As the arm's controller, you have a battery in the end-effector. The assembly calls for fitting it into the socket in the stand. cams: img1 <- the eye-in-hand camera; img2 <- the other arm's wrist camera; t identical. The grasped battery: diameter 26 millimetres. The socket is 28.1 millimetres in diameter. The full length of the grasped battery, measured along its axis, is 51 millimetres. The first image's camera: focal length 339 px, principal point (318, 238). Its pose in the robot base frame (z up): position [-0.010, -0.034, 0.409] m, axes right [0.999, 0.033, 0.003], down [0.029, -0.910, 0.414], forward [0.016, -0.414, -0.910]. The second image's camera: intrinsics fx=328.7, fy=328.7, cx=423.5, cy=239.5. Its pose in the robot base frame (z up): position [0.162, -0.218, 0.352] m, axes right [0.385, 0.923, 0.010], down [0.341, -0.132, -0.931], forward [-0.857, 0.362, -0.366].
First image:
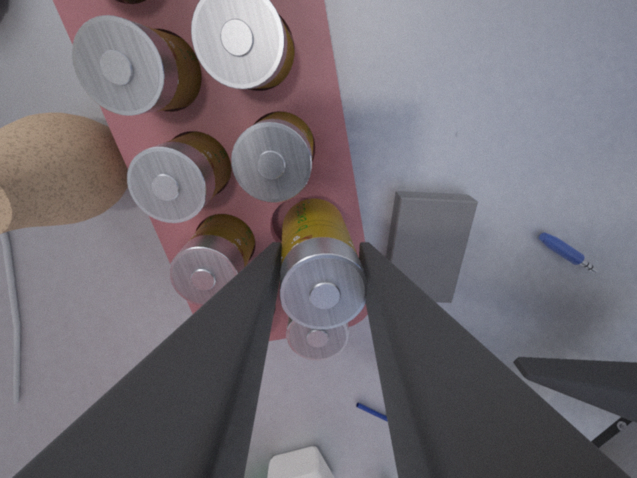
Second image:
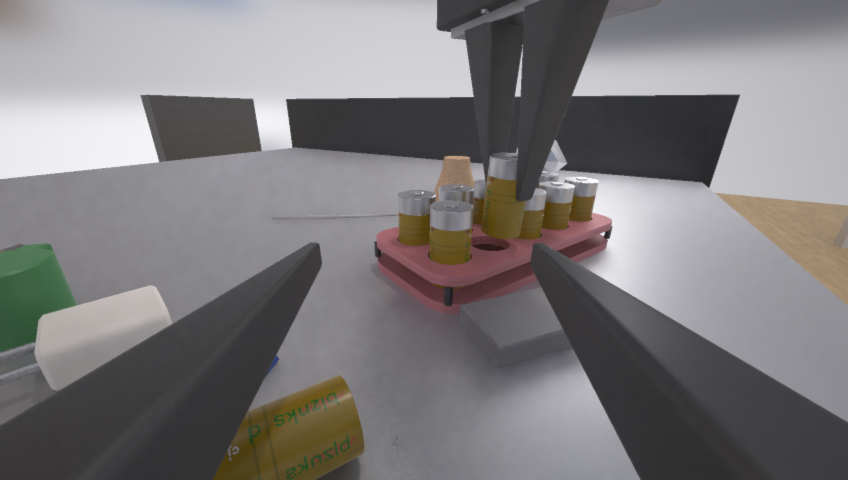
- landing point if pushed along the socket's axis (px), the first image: (313, 219)

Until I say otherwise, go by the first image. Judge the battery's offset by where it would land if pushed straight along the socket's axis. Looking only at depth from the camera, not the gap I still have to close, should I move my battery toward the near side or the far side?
Toward the far side.

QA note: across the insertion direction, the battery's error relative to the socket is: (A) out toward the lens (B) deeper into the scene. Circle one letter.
A
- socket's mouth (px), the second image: (489, 243)
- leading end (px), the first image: (313, 227)
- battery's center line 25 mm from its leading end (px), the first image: (318, 254)
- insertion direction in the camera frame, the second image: [-0.01, 0.93, 0.37]
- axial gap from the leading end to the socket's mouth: 10.0 mm
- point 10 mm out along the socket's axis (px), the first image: (300, 236)
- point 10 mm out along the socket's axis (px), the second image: (490, 229)
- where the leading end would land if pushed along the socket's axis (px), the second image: (498, 245)
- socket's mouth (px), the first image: (301, 227)

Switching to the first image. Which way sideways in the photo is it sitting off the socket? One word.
right

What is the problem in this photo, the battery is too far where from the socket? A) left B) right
B
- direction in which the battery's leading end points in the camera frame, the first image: [-0.08, -0.41, 0.91]
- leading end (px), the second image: (500, 231)
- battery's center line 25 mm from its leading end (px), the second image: (505, 195)
